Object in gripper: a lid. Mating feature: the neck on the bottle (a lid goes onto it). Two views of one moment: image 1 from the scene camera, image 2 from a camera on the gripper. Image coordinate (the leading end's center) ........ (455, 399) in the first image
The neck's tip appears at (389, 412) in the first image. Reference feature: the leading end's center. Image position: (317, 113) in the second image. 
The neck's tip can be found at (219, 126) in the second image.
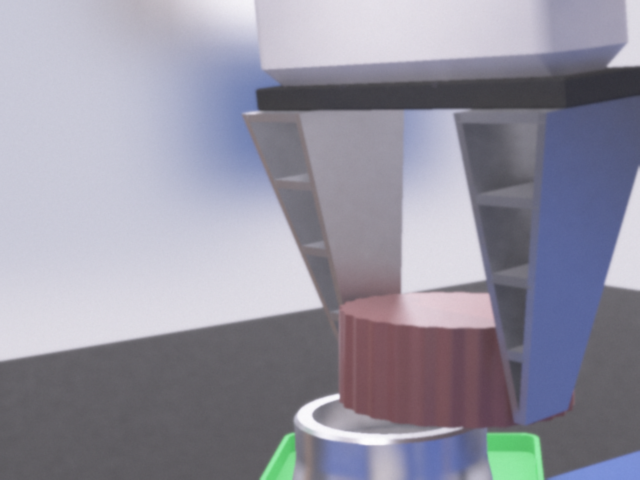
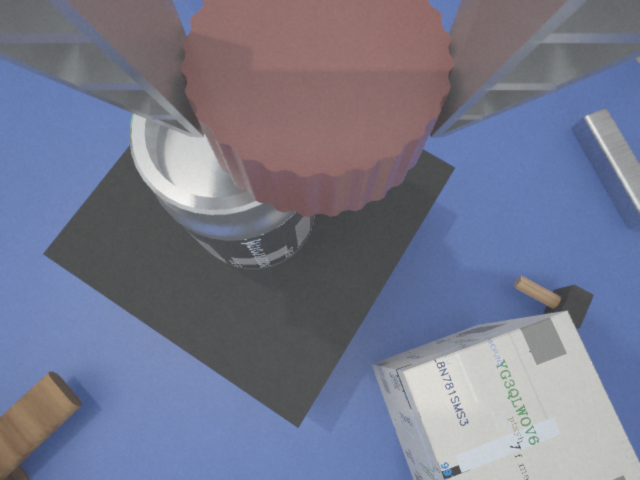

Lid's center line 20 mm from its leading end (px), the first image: (456, 319)

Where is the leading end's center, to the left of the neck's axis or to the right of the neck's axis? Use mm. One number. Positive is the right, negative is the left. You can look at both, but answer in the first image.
16.6

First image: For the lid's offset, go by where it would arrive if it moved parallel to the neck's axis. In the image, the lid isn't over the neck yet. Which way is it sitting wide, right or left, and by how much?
Right, 16.6 mm
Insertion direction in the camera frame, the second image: [-0.01, 0.23, 0.97]
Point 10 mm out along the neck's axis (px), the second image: (211, 107)

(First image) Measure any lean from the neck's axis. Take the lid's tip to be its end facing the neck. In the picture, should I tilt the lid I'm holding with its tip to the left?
No

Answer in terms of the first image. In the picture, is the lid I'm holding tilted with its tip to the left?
Yes

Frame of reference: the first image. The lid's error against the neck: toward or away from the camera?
Toward

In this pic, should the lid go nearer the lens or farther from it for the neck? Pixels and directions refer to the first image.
Farther
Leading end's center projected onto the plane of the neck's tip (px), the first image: (456, 434)

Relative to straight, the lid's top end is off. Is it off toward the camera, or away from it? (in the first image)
away
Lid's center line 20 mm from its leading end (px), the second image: (317, 60)
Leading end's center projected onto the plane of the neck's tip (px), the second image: (316, 129)
